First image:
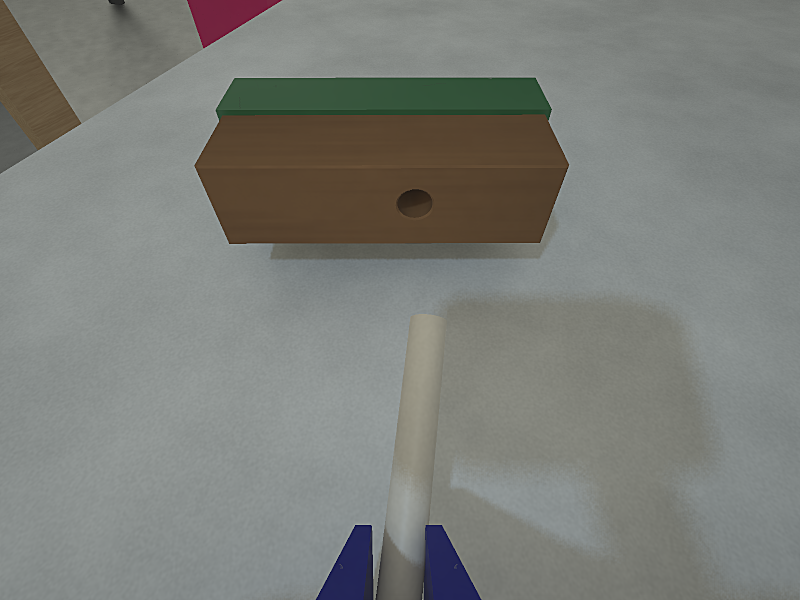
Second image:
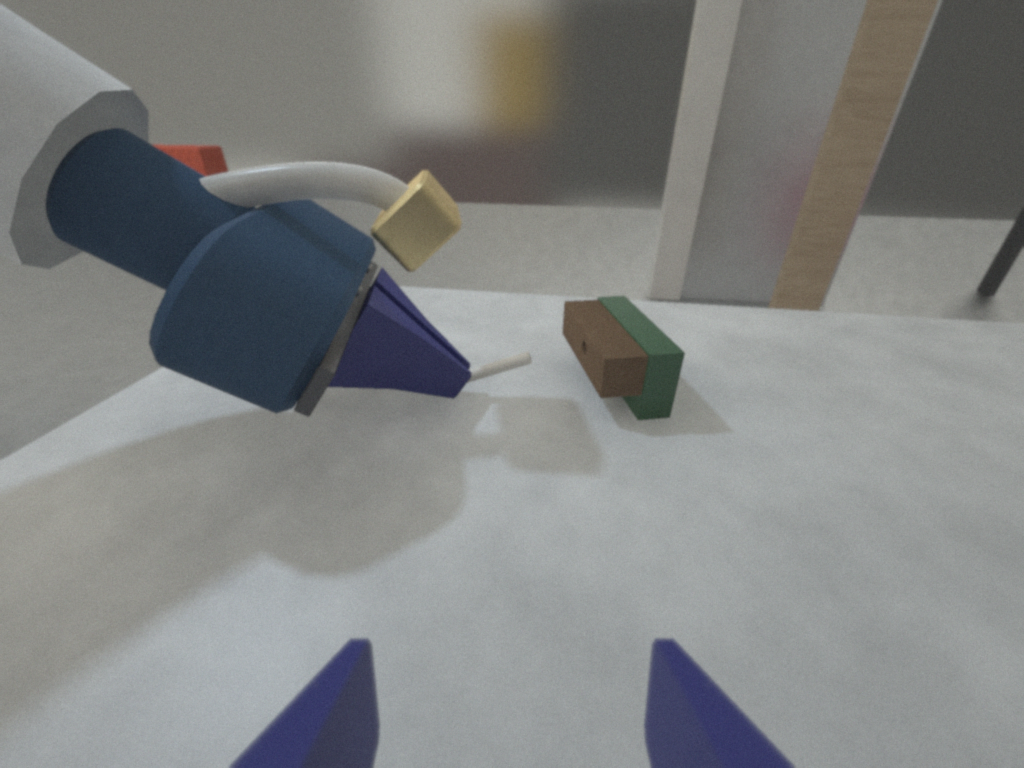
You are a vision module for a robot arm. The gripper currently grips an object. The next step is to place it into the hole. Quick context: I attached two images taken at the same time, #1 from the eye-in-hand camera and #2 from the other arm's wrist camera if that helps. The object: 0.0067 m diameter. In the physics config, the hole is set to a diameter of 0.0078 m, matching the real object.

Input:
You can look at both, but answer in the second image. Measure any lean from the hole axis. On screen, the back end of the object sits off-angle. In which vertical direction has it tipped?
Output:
Down
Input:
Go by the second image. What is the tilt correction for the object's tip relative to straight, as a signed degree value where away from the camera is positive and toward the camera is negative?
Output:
+16°
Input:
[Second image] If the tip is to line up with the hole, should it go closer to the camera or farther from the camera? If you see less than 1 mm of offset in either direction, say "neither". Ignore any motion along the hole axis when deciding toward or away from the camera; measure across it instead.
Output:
neither
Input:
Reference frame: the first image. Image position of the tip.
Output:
(428, 320)
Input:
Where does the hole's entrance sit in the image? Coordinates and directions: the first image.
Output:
(415, 205)
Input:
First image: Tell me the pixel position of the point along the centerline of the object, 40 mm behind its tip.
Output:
(400, 580)
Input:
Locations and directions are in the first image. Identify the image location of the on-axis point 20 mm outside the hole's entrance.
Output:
(418, 271)
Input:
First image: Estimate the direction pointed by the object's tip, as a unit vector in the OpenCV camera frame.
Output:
[0.13, -0.93, 0.34]
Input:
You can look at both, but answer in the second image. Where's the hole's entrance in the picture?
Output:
(583, 348)
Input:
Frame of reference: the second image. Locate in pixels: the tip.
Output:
(530, 357)
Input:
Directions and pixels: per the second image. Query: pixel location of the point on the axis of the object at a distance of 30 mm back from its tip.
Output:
(477, 373)
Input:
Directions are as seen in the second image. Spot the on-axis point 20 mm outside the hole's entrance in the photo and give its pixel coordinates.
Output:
(547, 350)
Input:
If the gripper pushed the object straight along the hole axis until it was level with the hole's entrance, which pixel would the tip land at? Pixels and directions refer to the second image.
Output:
(584, 353)
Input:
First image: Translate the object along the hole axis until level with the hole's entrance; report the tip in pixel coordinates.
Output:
(421, 214)
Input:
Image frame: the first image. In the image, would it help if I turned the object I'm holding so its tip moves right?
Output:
No
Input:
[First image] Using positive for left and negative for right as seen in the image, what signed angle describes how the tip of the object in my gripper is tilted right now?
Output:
-9°
